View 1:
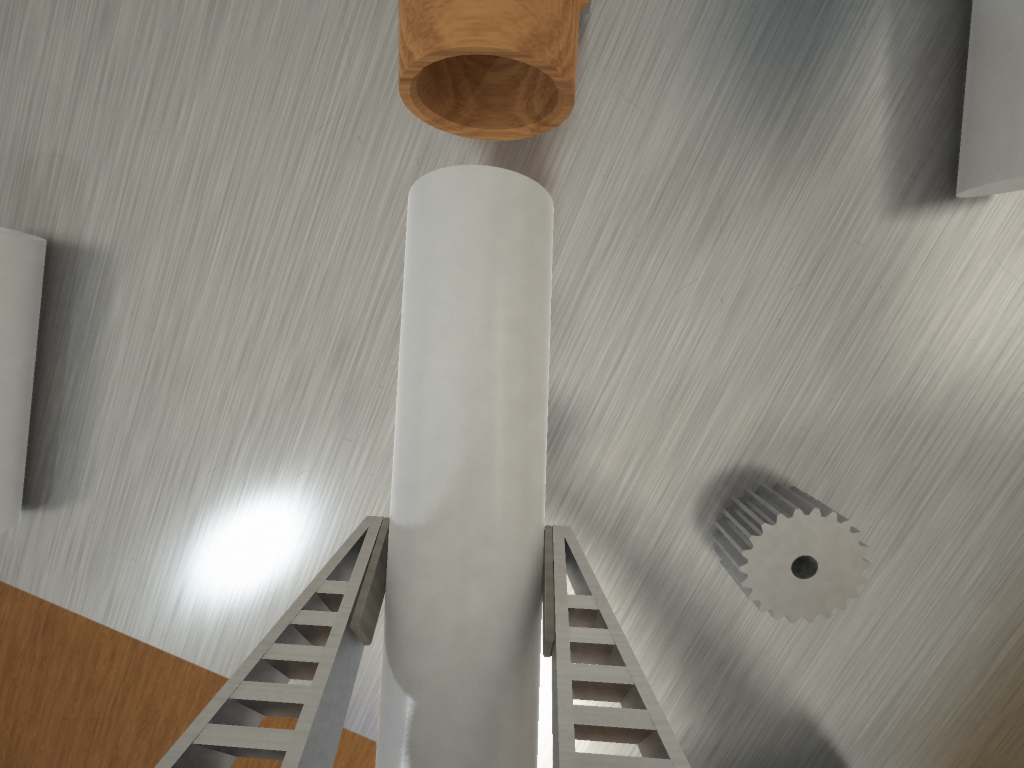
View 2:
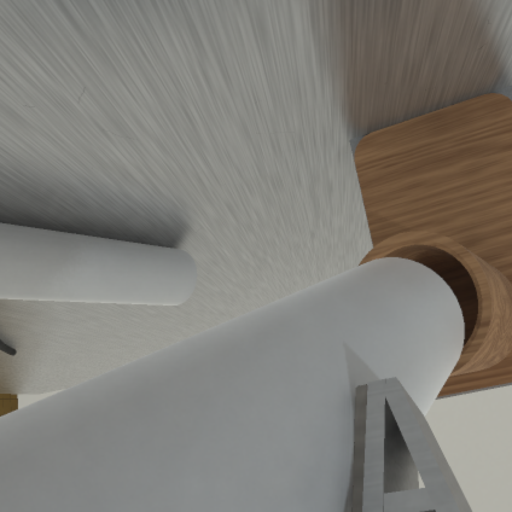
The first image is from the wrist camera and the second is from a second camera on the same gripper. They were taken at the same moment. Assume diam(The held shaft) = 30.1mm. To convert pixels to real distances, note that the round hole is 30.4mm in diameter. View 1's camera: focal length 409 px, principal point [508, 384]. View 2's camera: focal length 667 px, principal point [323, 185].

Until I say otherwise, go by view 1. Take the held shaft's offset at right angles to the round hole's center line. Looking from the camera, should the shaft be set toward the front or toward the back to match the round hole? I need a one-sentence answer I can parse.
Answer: It should be set toward the back.
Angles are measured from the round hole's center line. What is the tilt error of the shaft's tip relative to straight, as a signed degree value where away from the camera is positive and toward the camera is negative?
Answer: +13°
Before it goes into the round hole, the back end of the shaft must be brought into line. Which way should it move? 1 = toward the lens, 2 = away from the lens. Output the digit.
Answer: 2
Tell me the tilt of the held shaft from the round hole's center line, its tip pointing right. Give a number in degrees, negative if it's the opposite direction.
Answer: 1
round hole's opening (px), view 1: [487, 103]
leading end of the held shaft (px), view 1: [481, 208]
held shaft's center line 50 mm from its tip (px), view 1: [471, 448]
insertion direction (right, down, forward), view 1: [0.04, -0.99, -0.16]
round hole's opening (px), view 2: [416, 304]
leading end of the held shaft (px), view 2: [394, 326]
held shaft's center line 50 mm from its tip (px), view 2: [311, 397]
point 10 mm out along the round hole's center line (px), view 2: [405, 301]
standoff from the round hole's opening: 23.2 mm
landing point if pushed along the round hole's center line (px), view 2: [421, 328]
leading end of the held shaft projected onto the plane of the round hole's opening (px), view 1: [485, 87]
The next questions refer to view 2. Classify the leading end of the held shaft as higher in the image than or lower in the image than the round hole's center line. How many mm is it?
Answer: lower, 6.0 mm
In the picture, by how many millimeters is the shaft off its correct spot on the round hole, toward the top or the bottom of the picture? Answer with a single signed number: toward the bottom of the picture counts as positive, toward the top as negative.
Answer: +6.0 mm
